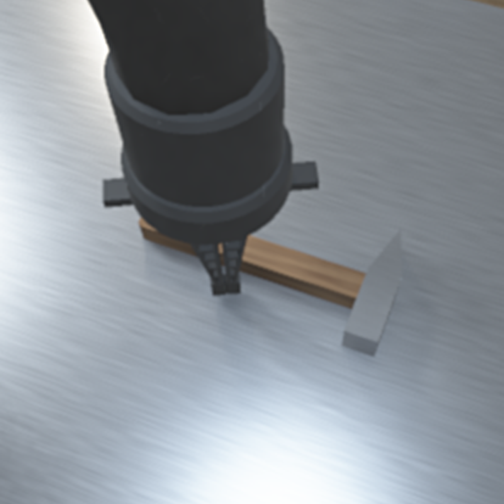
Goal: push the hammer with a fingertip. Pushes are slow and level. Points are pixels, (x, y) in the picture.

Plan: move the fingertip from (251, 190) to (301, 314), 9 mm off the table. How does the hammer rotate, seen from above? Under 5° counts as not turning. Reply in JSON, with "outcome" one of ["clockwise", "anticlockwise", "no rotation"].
{"outcome": "anticlockwise"}
